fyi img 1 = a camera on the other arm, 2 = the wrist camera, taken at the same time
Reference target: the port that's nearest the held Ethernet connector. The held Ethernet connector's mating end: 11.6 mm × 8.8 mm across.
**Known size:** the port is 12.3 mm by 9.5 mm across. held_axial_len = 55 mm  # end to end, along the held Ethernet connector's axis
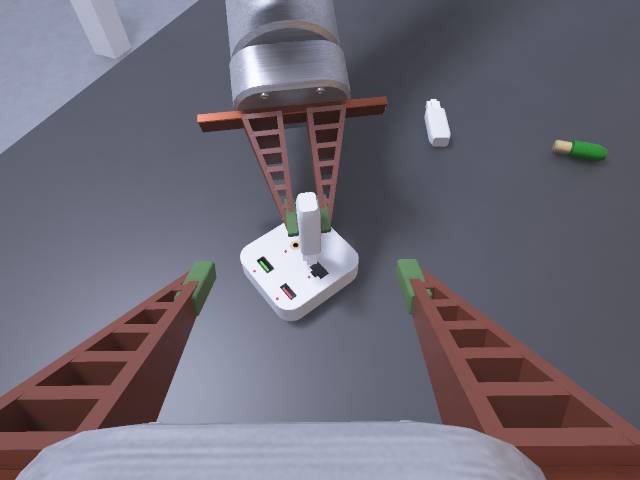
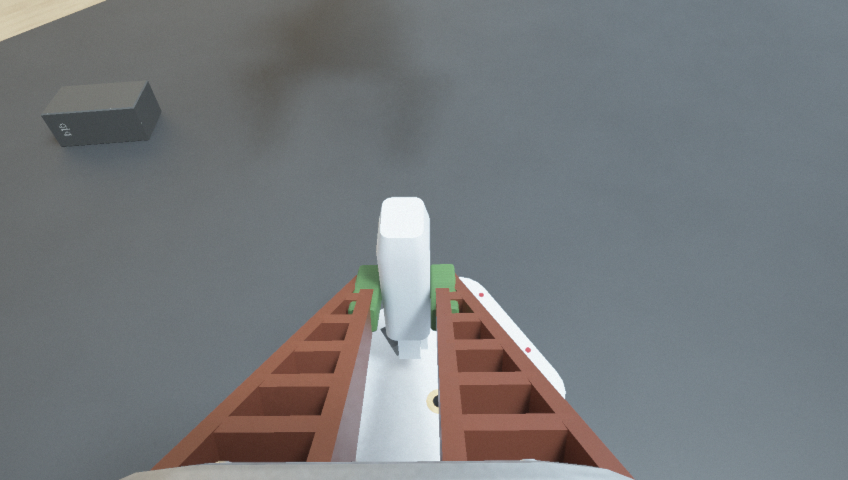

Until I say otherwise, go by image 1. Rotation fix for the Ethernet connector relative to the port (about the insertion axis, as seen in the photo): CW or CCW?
CCW

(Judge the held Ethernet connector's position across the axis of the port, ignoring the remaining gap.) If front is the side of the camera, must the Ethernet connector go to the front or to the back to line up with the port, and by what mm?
To the front, 6.2 mm.

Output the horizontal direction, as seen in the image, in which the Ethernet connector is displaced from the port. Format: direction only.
left

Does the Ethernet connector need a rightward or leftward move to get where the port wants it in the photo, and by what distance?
Rightward, 5.2 mm

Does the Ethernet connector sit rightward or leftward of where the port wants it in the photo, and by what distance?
Leftward, 5.2 mm
